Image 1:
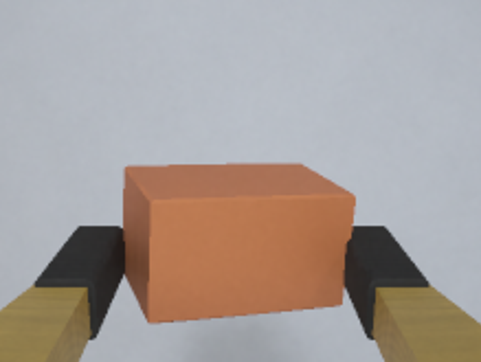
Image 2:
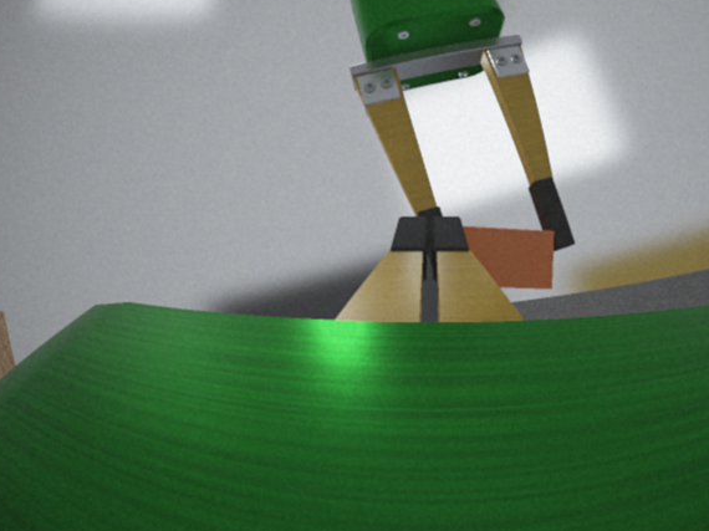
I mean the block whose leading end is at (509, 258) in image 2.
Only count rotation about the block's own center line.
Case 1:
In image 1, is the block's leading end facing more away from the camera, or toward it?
Away
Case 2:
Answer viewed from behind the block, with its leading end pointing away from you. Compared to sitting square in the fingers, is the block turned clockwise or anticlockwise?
Anticlockwise
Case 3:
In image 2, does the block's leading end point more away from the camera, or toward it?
Toward
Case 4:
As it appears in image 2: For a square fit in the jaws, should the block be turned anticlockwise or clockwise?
Anticlockwise
